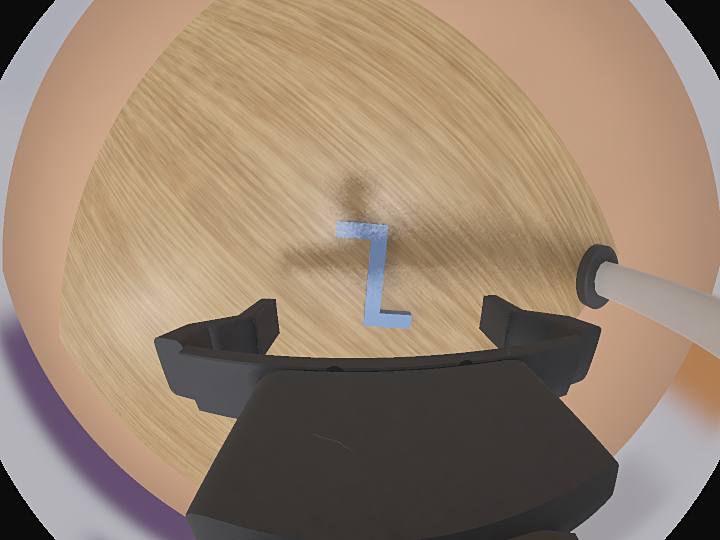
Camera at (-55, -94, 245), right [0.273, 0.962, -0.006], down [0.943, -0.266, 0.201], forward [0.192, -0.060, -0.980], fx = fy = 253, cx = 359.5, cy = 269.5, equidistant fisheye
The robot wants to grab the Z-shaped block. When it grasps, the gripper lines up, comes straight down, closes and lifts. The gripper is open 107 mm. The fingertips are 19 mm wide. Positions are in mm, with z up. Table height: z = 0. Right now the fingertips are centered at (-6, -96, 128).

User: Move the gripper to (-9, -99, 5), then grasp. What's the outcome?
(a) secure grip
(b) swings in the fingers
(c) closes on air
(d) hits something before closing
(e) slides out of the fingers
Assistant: a

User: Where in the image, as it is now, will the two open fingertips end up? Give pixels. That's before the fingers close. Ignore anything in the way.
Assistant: (314, 267) and (422, 266)

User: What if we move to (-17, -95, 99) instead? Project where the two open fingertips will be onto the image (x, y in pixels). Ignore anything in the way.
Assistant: (289, 281) and (461, 279)

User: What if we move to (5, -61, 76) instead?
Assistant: (353, 290) and (493, 287)
